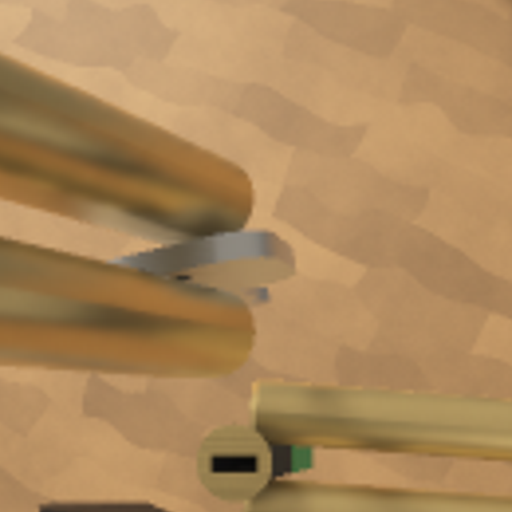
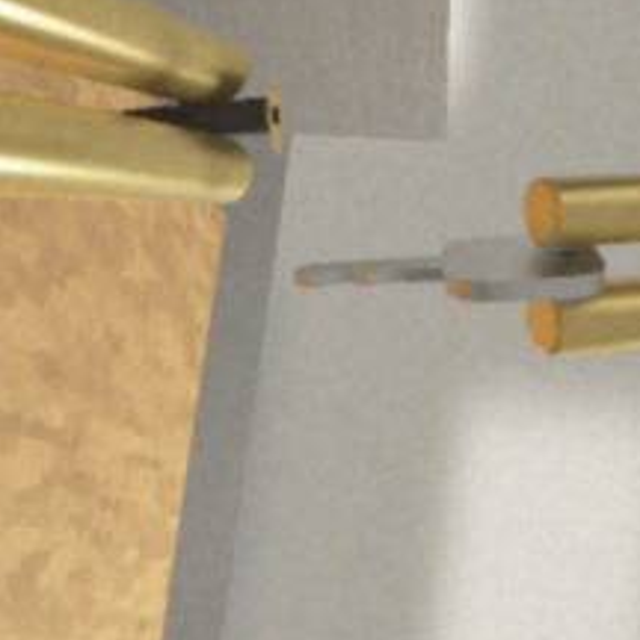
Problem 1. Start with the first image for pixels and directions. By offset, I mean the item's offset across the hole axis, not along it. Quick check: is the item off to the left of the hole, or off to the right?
It's off to the right.
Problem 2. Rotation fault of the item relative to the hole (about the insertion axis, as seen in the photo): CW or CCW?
CCW
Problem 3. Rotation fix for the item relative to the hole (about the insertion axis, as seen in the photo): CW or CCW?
CW
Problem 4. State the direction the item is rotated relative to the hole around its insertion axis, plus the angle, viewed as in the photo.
counterclockwise, 10°
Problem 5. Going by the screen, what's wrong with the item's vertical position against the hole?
It's high
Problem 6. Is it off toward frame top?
Yes
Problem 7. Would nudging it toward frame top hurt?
Yes
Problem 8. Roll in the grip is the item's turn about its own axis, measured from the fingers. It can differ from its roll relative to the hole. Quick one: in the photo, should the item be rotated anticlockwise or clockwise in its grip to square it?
It should be rotated clockwise in its grip.
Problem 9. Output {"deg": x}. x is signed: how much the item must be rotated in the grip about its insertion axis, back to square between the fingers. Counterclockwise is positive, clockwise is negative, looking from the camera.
{"deg": -10}
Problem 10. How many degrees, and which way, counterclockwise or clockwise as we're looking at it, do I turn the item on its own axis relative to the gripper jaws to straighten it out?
10 degrees clockwise
